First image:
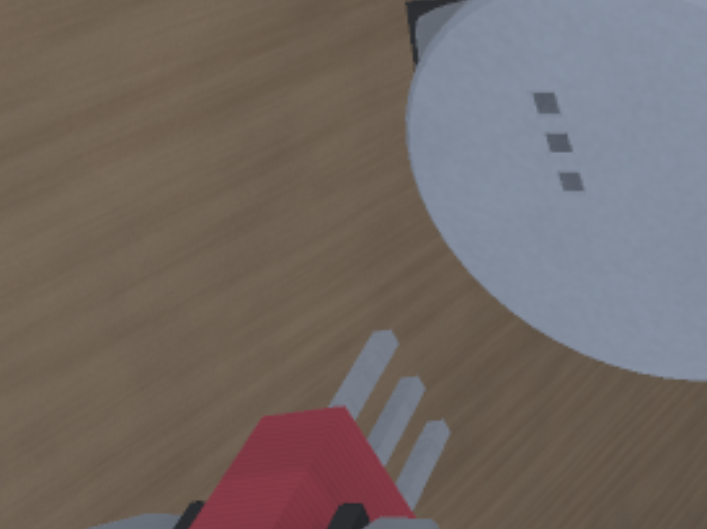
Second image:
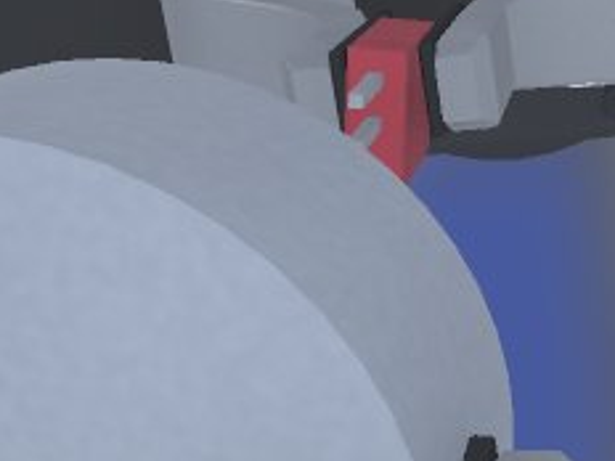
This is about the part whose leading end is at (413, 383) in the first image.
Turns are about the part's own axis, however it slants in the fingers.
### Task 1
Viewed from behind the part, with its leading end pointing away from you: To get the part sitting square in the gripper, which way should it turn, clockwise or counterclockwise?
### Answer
clockwise
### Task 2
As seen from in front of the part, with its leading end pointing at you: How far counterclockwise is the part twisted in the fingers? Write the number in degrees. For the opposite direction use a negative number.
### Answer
-11
